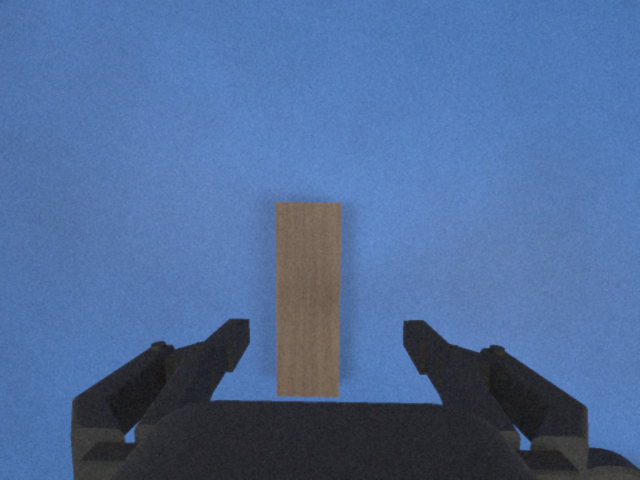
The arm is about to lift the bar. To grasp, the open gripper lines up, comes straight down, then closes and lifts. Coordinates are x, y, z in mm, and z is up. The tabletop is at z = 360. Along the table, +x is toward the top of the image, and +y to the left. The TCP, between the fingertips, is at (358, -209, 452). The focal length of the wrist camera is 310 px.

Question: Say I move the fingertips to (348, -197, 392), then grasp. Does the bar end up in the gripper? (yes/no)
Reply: no

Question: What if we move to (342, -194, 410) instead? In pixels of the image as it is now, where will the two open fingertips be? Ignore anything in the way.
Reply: (243, 329) and (359, 331)

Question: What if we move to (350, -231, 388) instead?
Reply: (308, 304) and (413, 305)

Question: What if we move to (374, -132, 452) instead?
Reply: (80, 294) and (230, 295)

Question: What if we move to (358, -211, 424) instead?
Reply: (267, 310) and (394, 312)

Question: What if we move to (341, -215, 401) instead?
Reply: (281, 324) and (392, 325)

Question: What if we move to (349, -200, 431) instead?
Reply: (244, 331) and (376, 333)

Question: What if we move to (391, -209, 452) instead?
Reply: (248, 257) and (404, 258)

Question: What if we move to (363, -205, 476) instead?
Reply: (223, 342) and (408, 344)
